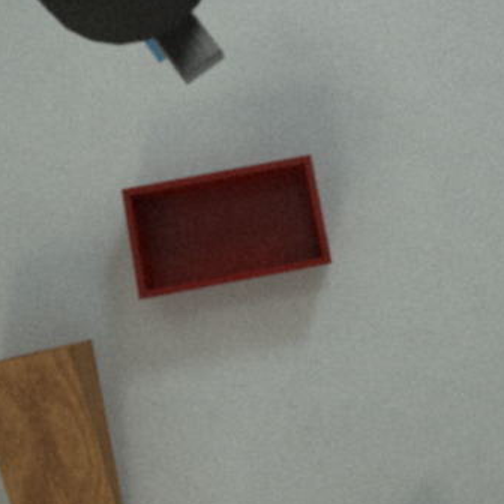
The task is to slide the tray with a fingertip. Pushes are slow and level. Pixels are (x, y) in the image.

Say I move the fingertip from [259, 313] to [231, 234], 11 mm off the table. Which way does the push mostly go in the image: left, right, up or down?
up

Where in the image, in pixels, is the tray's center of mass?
[228, 228]

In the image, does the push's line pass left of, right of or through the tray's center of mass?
Through it

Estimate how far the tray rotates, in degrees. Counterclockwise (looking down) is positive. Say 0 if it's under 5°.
0
